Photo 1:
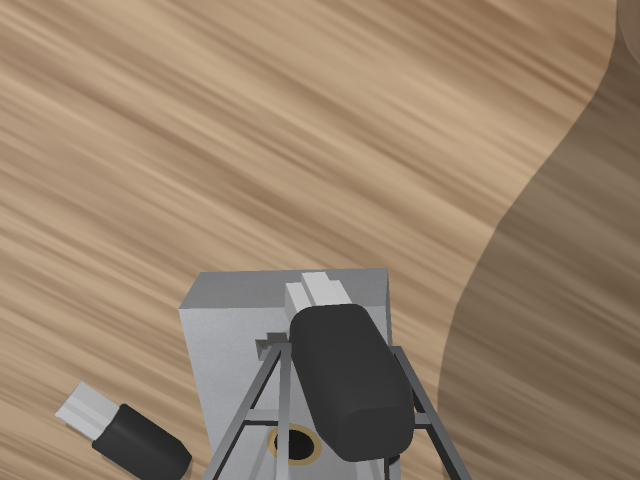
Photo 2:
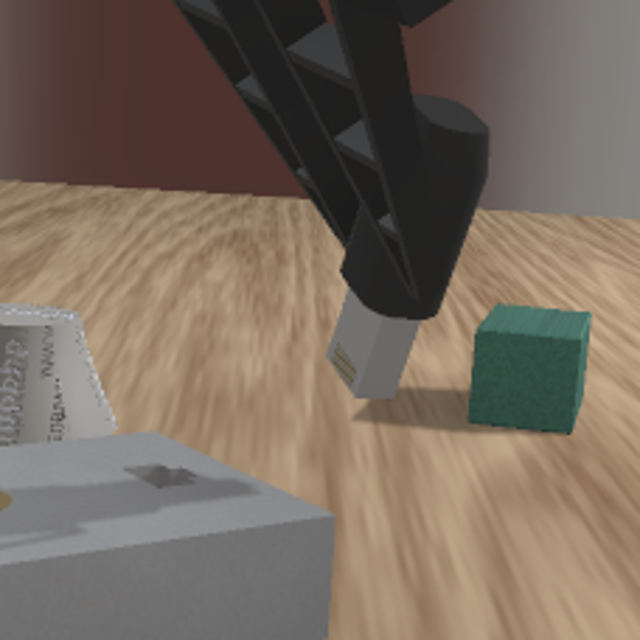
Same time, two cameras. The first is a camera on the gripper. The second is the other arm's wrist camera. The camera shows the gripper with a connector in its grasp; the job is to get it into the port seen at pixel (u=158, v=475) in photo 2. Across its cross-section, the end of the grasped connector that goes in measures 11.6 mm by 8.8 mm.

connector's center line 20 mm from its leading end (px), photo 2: [397, 264]
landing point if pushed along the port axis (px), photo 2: [352, 479]
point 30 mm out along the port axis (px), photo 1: [253, 435]

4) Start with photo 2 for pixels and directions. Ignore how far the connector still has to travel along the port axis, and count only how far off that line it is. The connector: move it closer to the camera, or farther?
Closer

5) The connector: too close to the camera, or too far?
Too far

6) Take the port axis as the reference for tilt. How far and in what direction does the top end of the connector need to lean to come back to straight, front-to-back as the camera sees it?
17° away from the camera

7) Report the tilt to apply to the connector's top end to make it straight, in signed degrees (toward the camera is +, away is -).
-17°

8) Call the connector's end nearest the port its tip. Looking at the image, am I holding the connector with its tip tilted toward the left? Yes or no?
Yes

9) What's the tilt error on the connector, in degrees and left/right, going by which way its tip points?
12° left
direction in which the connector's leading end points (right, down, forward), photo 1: [-0.22, -0.39, 0.89]
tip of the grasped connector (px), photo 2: [358, 378]
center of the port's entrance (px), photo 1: [279, 350]
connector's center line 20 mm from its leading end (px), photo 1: [335, 346]
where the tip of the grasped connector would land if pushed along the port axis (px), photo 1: [321, 258]

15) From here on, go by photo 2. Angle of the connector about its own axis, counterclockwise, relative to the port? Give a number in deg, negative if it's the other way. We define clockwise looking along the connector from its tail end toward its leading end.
-9

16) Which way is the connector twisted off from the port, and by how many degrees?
Clockwise, 9°

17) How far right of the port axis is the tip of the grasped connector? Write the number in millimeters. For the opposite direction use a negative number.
29.7
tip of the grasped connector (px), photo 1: [311, 294]
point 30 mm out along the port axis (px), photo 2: [165, 280]

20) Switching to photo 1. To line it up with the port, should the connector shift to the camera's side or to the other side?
the other side

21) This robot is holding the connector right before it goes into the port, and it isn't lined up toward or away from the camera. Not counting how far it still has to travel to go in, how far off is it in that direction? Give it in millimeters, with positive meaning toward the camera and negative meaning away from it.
+29.7 mm
